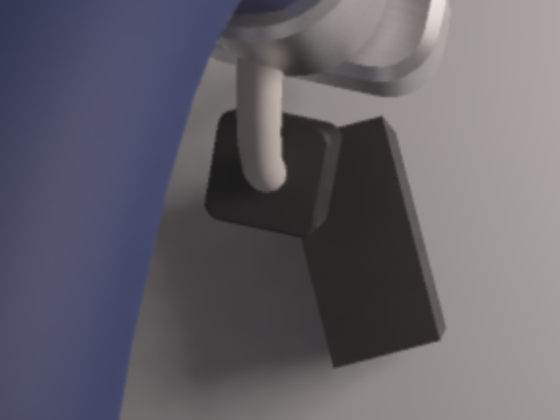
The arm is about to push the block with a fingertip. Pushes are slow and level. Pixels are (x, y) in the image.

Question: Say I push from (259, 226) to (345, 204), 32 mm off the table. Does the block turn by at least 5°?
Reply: Yes
